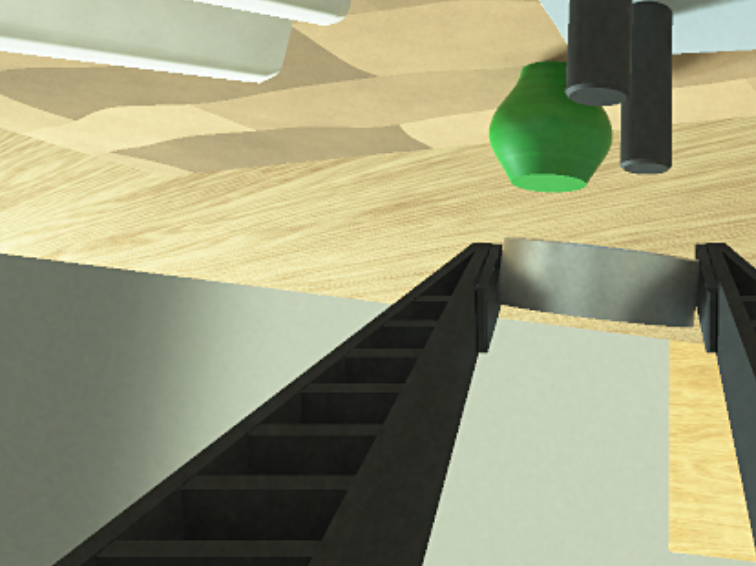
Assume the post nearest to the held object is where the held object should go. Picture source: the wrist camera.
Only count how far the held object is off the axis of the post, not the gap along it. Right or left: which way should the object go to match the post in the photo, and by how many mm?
Left, 1 mm
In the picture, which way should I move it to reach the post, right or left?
left
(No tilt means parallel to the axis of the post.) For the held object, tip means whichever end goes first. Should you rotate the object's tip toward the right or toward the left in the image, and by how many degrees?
Toward the left, 5°
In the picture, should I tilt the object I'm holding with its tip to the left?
Yes
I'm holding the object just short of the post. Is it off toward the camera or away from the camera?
It's off away from the camera.
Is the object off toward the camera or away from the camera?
away from the camera
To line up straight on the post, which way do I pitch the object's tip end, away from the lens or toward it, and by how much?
Away from the lens, 9°
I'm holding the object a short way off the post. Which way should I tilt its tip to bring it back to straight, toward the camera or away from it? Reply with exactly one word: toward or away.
away
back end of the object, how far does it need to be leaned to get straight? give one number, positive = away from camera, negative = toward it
-9°
